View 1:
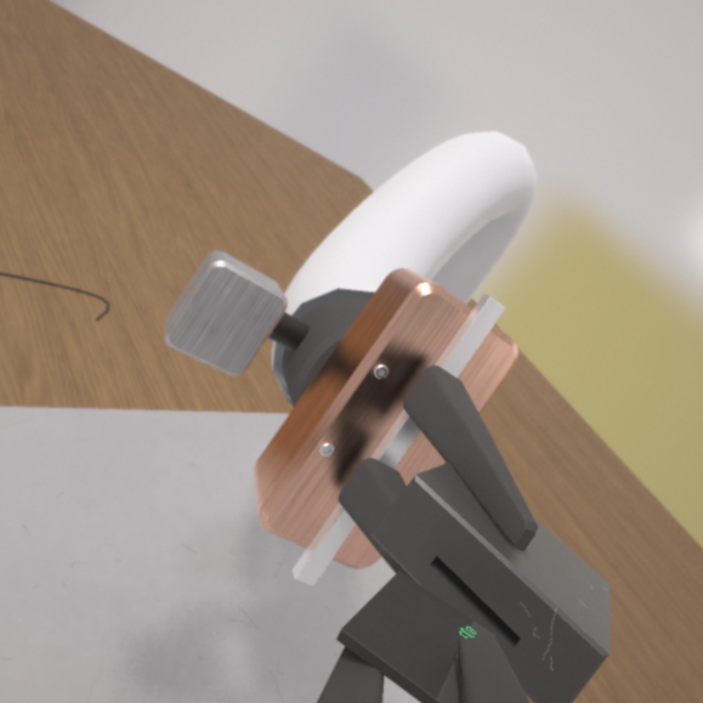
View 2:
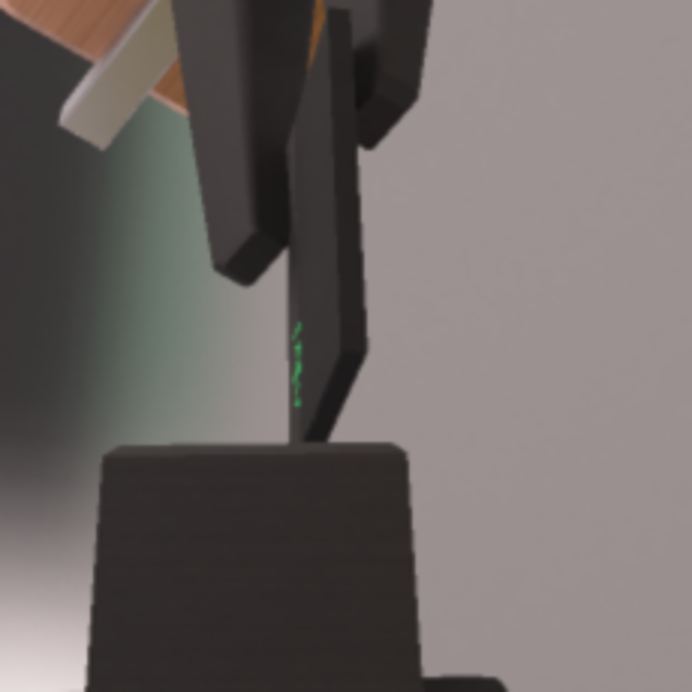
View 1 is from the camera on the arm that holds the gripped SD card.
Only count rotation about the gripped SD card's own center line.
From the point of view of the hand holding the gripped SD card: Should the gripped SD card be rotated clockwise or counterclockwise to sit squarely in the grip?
counterclockwise
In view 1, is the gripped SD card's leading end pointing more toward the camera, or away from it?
away
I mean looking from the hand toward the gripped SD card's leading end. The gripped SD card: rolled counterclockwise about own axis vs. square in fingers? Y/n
no
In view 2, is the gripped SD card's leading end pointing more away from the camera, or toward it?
toward
